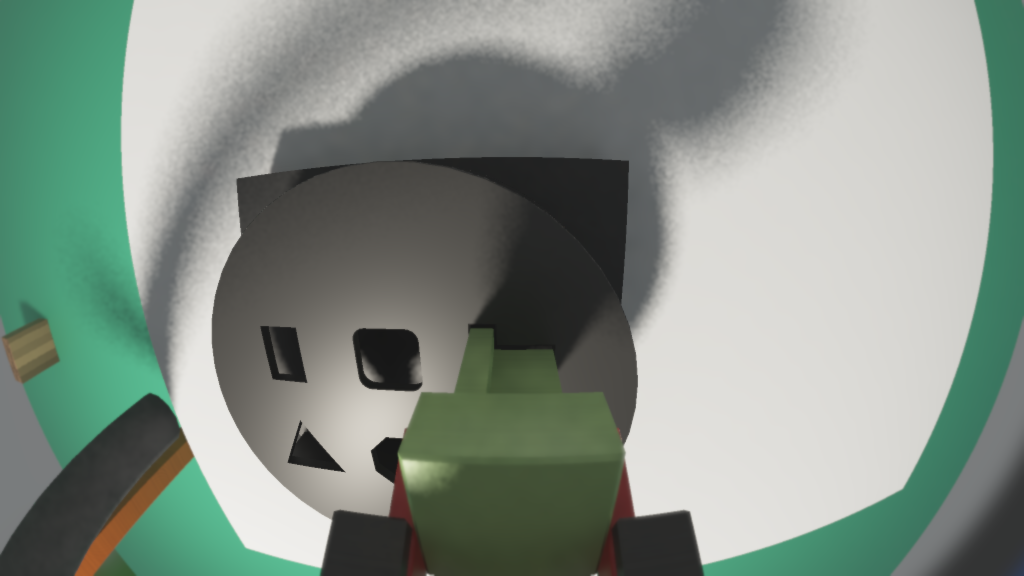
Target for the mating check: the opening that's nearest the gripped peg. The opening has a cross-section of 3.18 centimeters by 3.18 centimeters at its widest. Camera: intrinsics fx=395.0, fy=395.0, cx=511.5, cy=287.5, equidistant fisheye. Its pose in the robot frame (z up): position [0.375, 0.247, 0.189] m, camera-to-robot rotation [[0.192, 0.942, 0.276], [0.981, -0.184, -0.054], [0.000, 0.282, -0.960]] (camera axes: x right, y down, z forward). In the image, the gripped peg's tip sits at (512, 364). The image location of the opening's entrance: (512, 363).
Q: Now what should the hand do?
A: It's lined up and straight, so push it straight in.
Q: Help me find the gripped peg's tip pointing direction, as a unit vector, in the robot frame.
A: [0.00, 0.00, -1.00]
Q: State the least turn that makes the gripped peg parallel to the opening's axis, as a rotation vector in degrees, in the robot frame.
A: [0, 0, 0]
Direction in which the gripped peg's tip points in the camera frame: [0.00, -0.28, 0.96]
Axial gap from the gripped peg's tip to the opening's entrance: 0 mm
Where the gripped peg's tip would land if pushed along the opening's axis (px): (512, 364)
